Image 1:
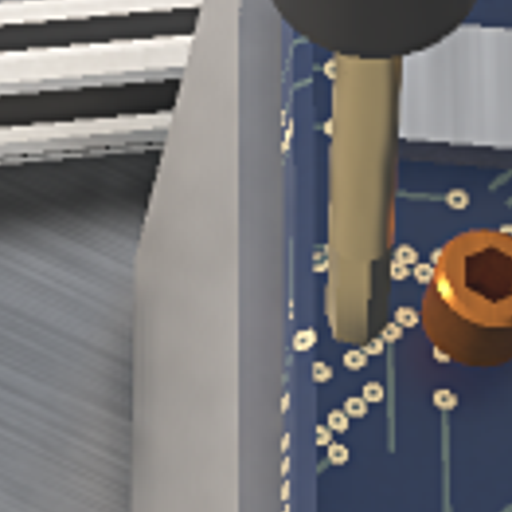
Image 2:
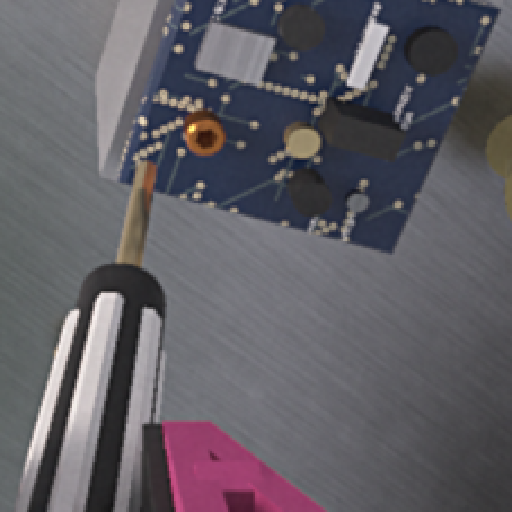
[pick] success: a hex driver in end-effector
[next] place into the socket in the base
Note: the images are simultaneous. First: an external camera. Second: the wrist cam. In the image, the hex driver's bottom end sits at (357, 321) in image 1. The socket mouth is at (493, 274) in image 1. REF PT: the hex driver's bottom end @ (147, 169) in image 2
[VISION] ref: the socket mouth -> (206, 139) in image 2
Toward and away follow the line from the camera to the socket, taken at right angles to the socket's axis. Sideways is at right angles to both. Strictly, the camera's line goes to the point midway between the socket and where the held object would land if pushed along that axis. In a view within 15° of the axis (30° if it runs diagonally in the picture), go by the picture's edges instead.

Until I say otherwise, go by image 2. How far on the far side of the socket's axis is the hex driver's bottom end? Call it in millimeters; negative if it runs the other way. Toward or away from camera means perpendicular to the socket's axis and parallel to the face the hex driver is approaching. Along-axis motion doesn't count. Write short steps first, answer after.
Image 2: tip at (147, 169), socket at (206, 139)
Image 1: tip at (357, 321), socket at (493, 274)
Let g be the gap along the axis, d the offset away from image 2's camera, and s the offset to the right in image 2
s ≈ -10.2 mm
In image 2 it looks 1.9 mm out along the axis: 0.43 g + 0.9 d + 0.07 s = 1.9
In image 1 it looks -5.1 mm out along the axis: 0.52 g - 0.56 d + 0.65 s = -5.1
Solving: g = 4.0 mm, d = 1.0 mm
=> 1.0

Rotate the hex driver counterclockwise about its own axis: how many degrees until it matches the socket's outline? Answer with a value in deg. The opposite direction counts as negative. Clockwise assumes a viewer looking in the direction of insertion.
-16

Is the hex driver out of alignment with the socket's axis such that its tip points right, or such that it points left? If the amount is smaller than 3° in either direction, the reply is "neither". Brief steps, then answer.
Tip at (147, 169)
50 mm back along its center line: (109, 369)
If it were straight, that would be at (179, 378)
The difference has a component of 65.6 px left
At about 9.43 px/mm, that's 65.6 / 9.43 = 7.0 mm
Its tail end leans asin(7.0 / 50) = 8° that way, so its tip points right
=> right

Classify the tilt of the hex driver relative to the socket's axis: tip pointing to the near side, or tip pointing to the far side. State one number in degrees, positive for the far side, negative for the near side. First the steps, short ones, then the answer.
Tip at (147, 169)
50 mm back along its center line: (109, 369)
If it were straight, that would be at (179, 378)
The difference has a component of 19.2 px to the near side
At about 8.02 px/mm, that's 19.2 / 8.02 = 2.4 mm
Its tail end leans asin(2.4 / 50) = 3° that way, so its tip points to the far side
=> 3
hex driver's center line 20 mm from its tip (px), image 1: (365, 139)
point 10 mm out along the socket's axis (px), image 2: (215, 166)
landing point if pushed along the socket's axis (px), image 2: (145, 158)
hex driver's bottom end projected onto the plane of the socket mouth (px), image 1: (345, 355)

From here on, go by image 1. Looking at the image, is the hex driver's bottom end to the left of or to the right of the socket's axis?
left
